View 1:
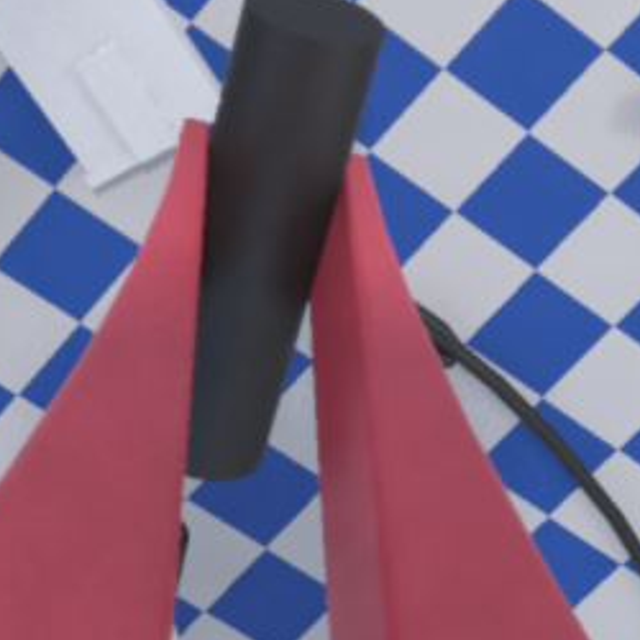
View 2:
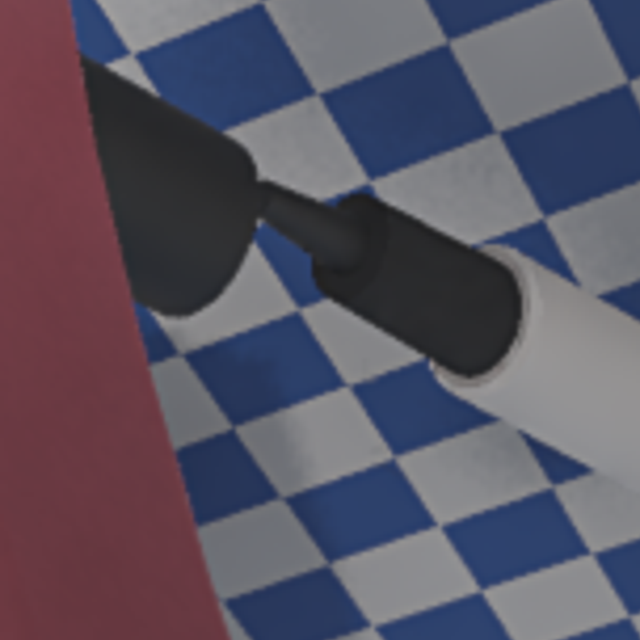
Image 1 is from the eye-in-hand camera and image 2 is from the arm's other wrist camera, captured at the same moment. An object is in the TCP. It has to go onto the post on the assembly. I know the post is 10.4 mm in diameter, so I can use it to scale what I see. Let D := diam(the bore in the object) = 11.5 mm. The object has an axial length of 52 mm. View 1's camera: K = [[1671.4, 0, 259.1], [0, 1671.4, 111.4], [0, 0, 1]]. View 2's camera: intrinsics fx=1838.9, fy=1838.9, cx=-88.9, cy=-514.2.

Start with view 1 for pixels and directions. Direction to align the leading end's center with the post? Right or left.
Left

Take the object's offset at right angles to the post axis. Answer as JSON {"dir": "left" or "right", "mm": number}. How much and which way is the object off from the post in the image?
{"dir": "right", "mm": 2.9}

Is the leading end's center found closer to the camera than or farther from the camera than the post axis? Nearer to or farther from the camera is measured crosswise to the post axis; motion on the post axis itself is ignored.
Closer

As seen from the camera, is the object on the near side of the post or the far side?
near

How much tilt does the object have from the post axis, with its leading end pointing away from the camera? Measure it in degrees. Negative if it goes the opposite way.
0
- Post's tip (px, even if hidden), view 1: (169, 461)
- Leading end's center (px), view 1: (200, 442)
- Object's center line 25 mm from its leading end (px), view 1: (252, 247)
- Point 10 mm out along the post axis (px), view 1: (187, 391)
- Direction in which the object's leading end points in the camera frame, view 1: [-0.23, 0.89, 0.40]
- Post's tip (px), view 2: (260, 196)
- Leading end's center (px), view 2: (200, 227)
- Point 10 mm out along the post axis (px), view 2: (170, 146)
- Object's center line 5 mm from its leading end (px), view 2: (151, 200)
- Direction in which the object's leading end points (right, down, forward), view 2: [0.80, 0.53, 0.28]
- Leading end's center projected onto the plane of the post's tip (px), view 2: (295, 278)
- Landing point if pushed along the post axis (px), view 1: (181, 514)

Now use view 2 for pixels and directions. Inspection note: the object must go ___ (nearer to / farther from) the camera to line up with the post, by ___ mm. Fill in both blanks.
Farther from, 8.4 mm

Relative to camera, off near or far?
Near

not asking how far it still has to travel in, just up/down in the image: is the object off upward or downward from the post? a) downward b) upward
a

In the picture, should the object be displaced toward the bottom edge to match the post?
No
